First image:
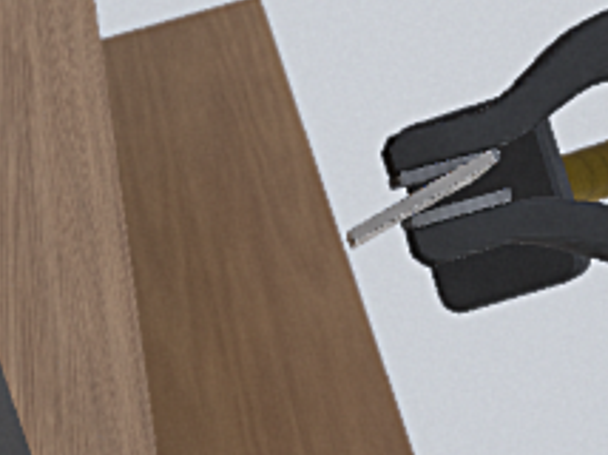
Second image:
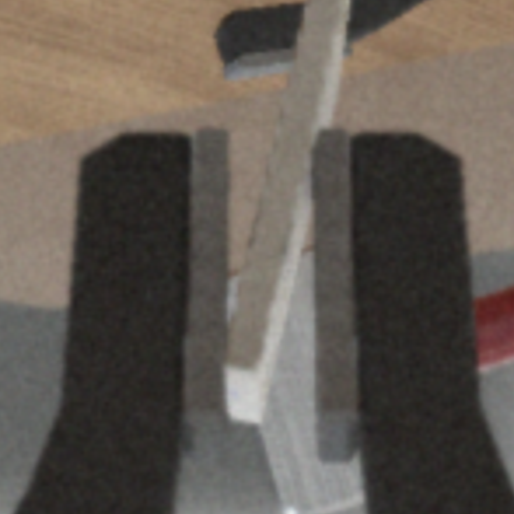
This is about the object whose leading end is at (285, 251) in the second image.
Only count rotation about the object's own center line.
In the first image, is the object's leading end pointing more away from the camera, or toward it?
Toward

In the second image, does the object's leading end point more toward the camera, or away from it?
Away

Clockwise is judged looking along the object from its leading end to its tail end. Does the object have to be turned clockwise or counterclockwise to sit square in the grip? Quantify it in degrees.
Clockwise, 13 deg

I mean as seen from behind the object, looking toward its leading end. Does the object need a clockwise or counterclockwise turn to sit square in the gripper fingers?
Counterclockwise

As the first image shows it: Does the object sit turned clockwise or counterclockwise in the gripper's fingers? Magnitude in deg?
Counterclockwise, 13 deg
